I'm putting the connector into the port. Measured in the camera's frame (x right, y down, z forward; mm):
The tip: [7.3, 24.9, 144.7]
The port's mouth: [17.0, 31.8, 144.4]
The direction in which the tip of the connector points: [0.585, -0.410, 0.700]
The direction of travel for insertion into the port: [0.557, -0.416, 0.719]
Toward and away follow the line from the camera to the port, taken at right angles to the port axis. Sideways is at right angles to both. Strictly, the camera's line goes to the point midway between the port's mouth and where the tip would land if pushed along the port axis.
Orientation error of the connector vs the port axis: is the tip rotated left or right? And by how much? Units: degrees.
right, 2°

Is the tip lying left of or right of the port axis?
left

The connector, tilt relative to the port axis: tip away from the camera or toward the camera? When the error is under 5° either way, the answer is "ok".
ok
